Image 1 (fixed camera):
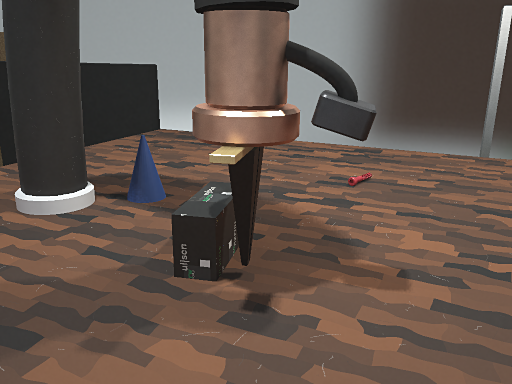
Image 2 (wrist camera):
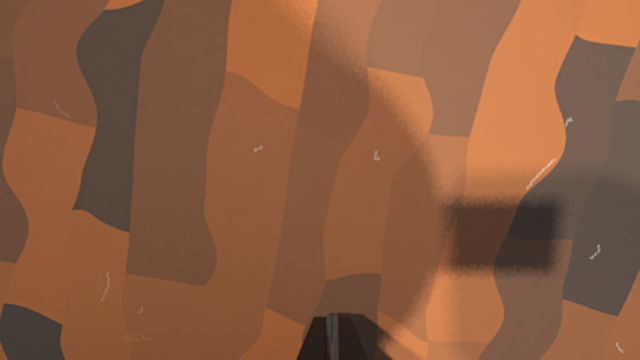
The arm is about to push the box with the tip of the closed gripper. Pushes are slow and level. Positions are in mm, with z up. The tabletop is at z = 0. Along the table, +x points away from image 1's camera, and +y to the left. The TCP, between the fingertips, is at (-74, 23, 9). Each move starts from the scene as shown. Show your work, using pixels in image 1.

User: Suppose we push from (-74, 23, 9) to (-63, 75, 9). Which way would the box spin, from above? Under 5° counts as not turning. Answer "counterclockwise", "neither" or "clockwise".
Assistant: Center of mass: (213, 226)
Path: (245, 263) to (187, 257)
Looking along the push, its line passes 32 mm left of the center of mass.
Pushing on the left turns it clockwise.
Answer: clockwise

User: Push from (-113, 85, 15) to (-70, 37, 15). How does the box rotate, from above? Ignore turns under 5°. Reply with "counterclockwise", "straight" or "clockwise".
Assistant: Center of mass: (213, 226)
Path: (163, 277) to (229, 255)
Looking along the push, its line passes 38 mm right of the center of mass.
Pushing on the right turns it counterclockwise.
Answer: counterclockwise

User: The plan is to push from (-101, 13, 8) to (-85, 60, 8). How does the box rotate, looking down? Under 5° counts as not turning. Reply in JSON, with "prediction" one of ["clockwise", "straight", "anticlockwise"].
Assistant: Center of mass: (213, 226)
Path: (257, 279) to (200, 270)
Looking along the push, its line passes 49 mm left of the center of mass.
Pushing on the left turns it clockwise.
Answer: {"prediction": "clockwise"}

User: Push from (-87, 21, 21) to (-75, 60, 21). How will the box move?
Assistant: Center of mass: (213, 226)
Path: (248, 258) to (201, 251)
Looking along the push, its line passes 40 mm left of the center of mass.
Pushing on the left turns it clockwise.
Answer: It slides, and turns clockwise by about 20° (seen from above).
